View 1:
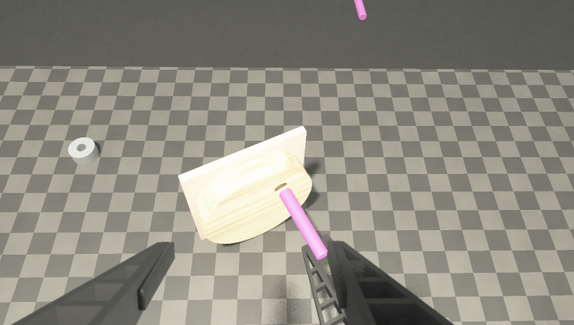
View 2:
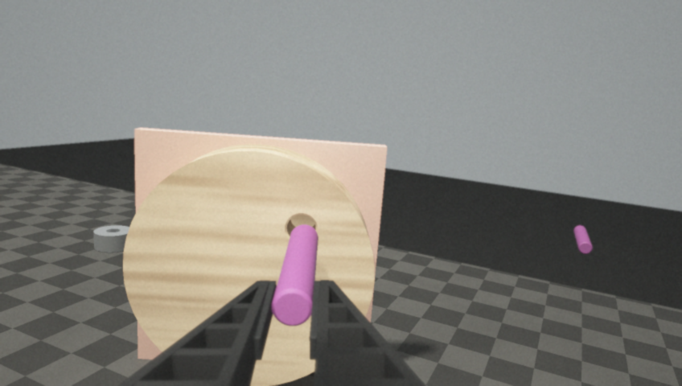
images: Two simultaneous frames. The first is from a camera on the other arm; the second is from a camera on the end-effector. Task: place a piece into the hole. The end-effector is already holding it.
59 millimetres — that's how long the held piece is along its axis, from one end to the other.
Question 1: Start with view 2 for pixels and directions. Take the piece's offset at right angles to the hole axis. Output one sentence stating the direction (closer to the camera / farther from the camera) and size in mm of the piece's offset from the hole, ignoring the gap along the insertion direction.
The piece is 2.1 mm farther from the camera.
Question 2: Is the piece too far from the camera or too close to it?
Too far from the camera, by 2.1 mm.
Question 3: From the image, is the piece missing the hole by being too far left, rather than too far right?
No
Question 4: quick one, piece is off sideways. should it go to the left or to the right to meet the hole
to the left
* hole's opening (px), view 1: (281, 188)
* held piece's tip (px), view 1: (284, 191)
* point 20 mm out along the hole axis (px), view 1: (293, 208)
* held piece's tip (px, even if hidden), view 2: (304, 237)
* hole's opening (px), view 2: (301, 229)
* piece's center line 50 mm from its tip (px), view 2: (294, 294)
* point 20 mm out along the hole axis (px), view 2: (297, 246)
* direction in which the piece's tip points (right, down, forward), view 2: [-0.02, -0.22, 0.98]
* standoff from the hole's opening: 3.1 mm
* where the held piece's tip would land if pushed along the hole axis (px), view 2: (304, 235)
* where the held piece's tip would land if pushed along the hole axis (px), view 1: (282, 188)
